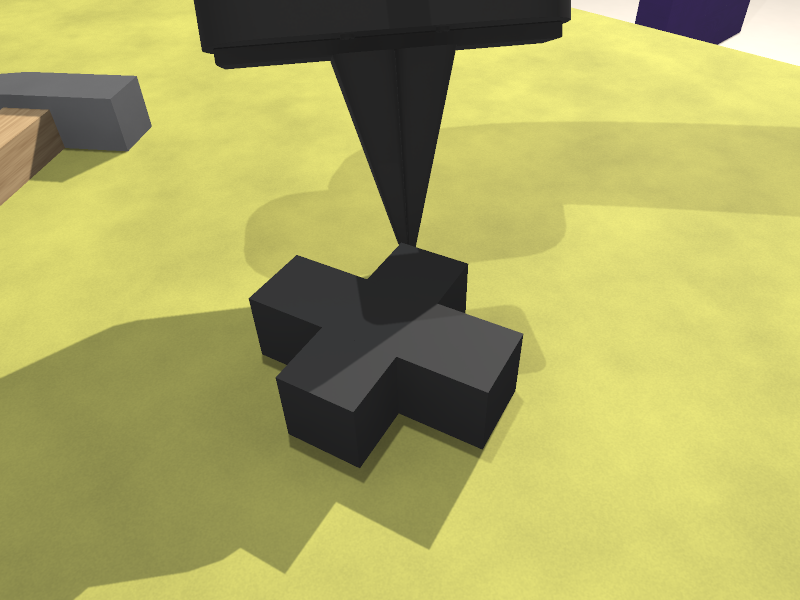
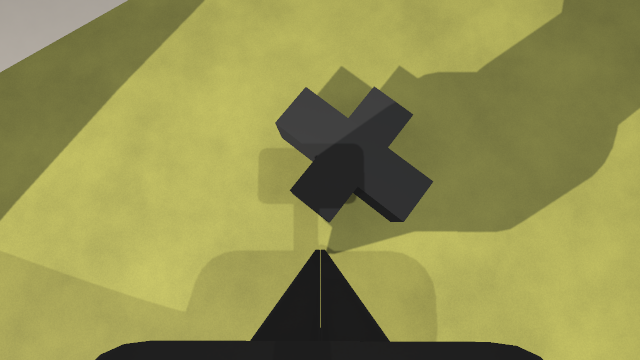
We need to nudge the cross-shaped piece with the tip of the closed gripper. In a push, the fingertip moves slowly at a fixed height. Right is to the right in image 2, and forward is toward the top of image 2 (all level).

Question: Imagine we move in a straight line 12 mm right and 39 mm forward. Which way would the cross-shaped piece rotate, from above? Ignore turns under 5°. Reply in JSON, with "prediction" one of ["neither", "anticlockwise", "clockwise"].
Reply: {"prediction": "neither"}

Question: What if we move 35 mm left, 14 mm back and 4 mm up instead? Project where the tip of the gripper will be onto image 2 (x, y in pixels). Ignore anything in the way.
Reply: (258, 285)

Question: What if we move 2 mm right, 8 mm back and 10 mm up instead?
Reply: (324, 274)

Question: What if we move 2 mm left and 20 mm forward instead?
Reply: (316, 223)
